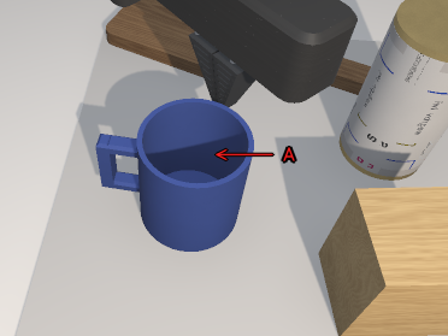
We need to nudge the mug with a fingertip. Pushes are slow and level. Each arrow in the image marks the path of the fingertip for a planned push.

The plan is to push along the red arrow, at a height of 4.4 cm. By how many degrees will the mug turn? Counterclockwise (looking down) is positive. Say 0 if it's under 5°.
20
